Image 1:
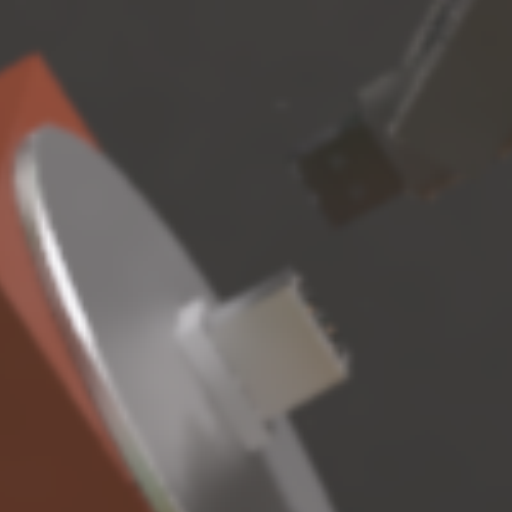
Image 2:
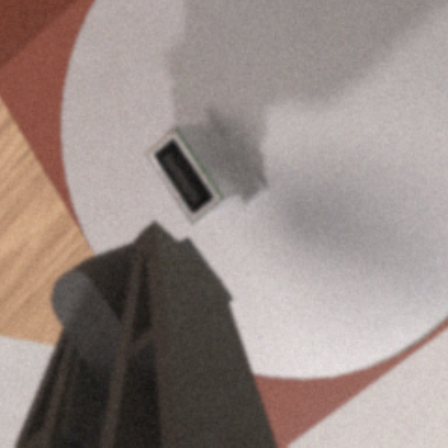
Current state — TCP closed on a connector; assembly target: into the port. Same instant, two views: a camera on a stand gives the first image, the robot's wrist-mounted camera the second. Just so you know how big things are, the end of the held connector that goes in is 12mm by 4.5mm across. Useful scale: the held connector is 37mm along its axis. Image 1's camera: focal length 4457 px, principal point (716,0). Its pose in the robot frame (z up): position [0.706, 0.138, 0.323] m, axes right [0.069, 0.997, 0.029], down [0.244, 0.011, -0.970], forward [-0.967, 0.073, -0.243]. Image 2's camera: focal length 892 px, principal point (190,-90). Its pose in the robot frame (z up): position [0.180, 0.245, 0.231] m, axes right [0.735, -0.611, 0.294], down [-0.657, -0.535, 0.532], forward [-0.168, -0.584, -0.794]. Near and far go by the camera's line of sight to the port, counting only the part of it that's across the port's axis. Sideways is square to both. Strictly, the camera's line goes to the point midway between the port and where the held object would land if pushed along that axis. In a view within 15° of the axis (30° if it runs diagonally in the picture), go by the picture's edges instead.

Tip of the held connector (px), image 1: (310,191)
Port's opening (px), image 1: (319,321)
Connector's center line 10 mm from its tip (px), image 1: (374,155)
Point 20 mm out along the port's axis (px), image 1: (445,249)
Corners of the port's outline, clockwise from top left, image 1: (296,277), (343,353), (343,365), (295,289)
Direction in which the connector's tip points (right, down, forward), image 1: [-0.87, 0.49, 0.06]
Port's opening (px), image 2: (183,175)
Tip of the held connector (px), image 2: (202,275)
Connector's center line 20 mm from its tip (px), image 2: (150,302)
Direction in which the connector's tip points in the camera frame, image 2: [0.37, 0.18, 0.91]
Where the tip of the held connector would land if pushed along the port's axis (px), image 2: (218,266)
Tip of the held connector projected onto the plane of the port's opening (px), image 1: (261,219)
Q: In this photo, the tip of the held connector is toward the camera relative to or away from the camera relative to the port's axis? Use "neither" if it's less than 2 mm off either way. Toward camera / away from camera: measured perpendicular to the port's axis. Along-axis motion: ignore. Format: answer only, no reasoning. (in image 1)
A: neither
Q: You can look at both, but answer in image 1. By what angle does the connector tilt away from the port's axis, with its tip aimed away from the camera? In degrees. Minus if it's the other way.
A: 0
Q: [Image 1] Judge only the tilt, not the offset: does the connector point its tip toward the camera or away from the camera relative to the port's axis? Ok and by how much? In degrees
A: 0°
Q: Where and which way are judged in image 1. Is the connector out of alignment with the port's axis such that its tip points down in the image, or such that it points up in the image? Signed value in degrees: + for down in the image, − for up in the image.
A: 0
